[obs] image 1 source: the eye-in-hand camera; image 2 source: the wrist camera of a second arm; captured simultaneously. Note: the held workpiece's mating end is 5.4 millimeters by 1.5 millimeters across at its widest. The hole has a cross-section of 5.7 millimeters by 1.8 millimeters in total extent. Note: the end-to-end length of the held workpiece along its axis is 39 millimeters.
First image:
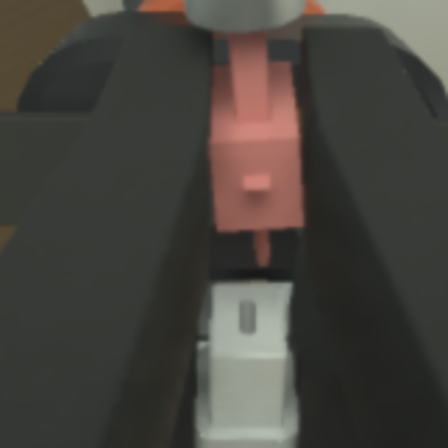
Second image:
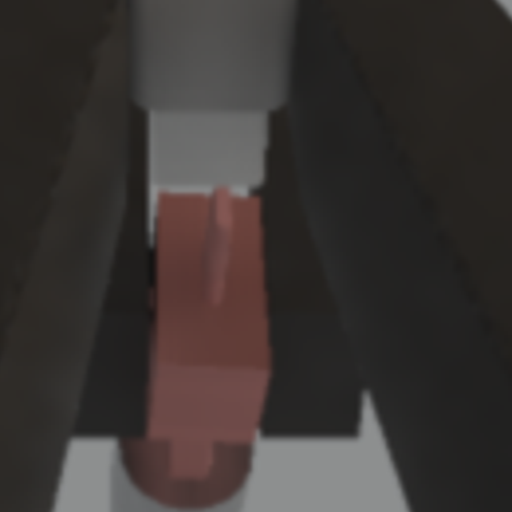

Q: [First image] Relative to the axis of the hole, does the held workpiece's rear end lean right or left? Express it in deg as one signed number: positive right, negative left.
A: -5

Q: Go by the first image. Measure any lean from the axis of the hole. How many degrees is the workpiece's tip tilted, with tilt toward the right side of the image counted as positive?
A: 5°

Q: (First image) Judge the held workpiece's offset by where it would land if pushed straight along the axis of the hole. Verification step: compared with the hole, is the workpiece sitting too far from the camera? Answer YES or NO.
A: YES

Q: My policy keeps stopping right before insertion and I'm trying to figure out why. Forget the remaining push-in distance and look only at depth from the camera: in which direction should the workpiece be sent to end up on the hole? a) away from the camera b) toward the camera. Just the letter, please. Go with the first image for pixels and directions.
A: b

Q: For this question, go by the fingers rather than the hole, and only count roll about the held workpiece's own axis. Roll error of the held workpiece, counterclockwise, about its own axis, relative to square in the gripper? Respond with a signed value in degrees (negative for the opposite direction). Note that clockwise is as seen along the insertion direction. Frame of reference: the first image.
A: 0

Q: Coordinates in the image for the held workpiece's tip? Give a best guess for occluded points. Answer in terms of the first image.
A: (262, 253)

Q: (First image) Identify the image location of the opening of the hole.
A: (247, 316)

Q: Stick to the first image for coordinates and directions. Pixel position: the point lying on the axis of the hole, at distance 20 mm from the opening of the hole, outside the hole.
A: (252, 152)

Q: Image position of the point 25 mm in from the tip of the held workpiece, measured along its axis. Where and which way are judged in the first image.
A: (248, 37)

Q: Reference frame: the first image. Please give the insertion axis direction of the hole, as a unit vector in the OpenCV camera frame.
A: [-0.02, 0.92, 0.38]

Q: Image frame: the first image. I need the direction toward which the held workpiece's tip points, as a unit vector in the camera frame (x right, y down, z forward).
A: [0.07, 0.92, 0.38]

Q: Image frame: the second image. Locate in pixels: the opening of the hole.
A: (204, 125)

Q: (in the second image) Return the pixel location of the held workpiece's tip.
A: (223, 204)

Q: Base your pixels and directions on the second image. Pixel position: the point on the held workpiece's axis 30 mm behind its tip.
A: (184, 431)

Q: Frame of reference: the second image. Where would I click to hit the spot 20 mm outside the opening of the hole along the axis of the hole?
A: (200, 295)

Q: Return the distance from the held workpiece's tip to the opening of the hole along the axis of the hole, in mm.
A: 7 mm

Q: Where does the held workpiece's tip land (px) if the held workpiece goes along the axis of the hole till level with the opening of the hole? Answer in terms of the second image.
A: (226, 143)

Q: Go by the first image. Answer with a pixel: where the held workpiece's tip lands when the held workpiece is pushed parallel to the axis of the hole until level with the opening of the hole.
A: (261, 306)

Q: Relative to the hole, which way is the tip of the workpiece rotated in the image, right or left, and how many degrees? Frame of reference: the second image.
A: Right, 5 degrees

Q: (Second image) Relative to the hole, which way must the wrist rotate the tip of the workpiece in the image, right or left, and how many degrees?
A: Left, 5 degrees
